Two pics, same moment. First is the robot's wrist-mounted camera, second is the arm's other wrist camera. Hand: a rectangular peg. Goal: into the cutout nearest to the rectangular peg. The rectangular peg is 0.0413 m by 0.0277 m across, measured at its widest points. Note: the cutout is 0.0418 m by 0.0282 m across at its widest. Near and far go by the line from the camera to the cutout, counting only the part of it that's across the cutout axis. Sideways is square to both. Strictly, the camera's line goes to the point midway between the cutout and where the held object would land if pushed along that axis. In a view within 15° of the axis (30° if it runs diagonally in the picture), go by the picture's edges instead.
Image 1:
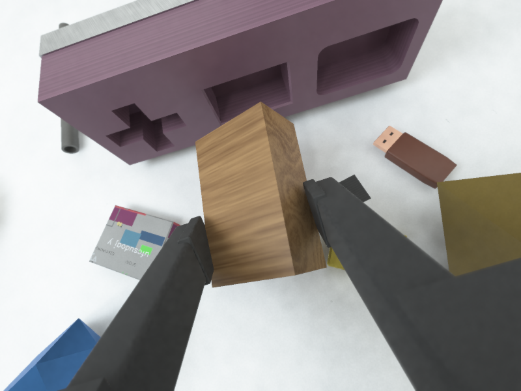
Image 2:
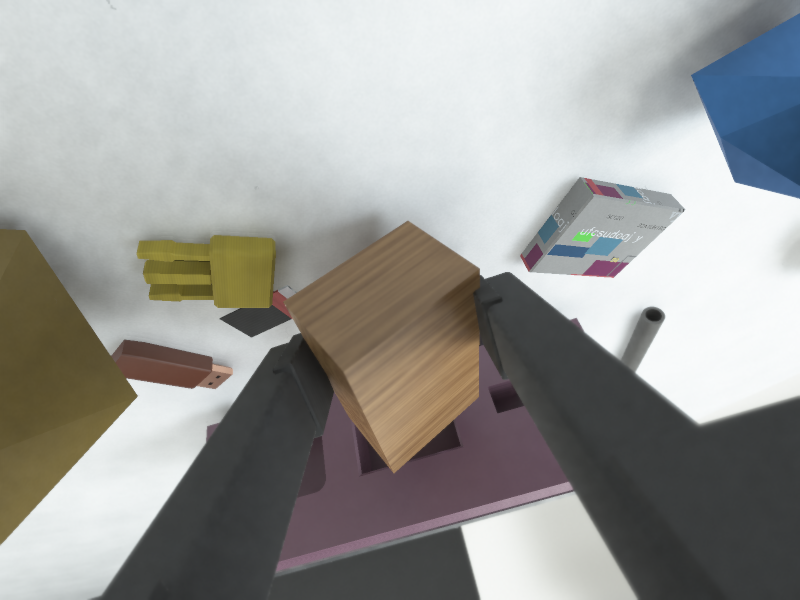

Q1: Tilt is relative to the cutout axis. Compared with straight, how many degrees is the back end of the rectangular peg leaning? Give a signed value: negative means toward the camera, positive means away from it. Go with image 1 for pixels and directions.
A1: +6°
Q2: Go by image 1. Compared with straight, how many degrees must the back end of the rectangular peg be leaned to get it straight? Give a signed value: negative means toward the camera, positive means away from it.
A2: -6°
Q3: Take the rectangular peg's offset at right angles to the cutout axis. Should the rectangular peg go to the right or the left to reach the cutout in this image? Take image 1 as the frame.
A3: The right
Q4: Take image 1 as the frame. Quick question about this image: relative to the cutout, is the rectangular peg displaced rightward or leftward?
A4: It's displaced leftward.
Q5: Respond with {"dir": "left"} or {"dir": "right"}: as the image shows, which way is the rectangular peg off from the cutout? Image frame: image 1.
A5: {"dir": "left"}
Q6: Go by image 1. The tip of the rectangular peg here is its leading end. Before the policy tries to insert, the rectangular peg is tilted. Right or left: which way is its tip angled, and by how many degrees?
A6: Right, 4 degrees
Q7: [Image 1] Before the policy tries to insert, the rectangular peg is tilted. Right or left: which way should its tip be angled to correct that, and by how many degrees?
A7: Left, 4 degrees
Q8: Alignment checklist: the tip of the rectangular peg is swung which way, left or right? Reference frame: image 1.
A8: right
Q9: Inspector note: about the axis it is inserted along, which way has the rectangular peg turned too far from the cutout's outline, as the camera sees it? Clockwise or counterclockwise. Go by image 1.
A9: counterclockwise
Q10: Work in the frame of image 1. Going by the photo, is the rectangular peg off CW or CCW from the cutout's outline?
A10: It's off 28° CCW.
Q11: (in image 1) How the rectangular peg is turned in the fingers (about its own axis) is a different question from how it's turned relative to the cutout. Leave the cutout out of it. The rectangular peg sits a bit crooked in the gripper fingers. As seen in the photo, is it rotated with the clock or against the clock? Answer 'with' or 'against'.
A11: against
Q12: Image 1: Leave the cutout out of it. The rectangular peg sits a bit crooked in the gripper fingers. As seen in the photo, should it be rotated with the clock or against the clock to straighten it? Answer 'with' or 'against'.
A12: with
